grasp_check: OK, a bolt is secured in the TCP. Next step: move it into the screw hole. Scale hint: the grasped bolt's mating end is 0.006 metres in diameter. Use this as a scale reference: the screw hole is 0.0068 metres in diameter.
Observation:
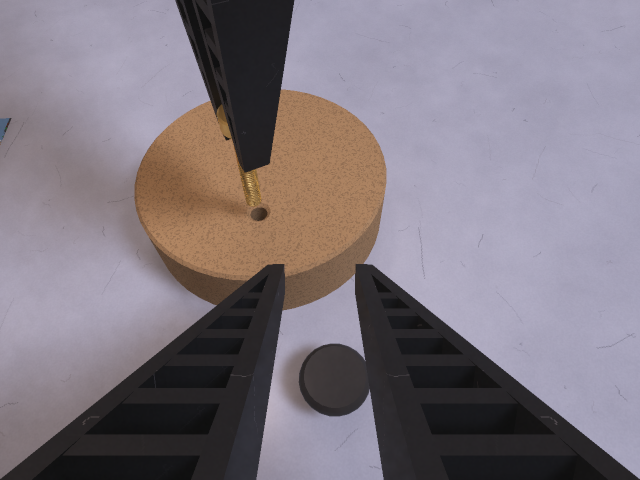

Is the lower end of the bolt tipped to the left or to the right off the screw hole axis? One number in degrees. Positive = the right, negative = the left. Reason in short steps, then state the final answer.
Lower end at [253, 200]
10 mm back along its center line: [250, 184]
If it were straight, that would be at [249, 183]
The difference has a component of 0.4 px to the right
At about 2.81 px/mm, that's 0.4 / 2.81 = 0.1 mm
Its rear end leans asin(0.1 / 10) = 1° that way, so its lower end points to the left
Final answer: -1

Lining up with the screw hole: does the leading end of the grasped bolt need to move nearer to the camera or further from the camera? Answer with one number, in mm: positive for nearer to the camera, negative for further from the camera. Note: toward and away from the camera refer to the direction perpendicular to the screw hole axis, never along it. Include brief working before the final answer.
Lower end at [253, 200], screw hole at [258, 211]
Gap along the axis ≈ 10.8 mm
Pushed straight in, it lands at [257, 217]
Its miss has a component of 5.3 px nearer to the camera
Scale that way ≈ 1.99 px/mm
Offset = 5.3 / 1.99 = 2.7 mm
Final answer: -2.7

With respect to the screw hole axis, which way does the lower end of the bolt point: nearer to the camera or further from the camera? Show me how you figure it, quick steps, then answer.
Lower end at [253, 200]
10 mm back along its center line: [250, 184]
If it were straight, that would be at [249, 183]
The difference has a component of 1.4 px nearer to the camera
At about 2.11 px/mm, that's 1.4 / 2.11 = 0.7 mm
Its rear end leans asin(0.7 / 10) = 4° that way, so its lower end points further from the camera
Final answer: further

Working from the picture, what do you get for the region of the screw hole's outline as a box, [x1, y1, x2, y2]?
[250, 205, 267, 218]

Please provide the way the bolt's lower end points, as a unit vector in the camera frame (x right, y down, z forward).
[-0.01, 0.50, 0.87]
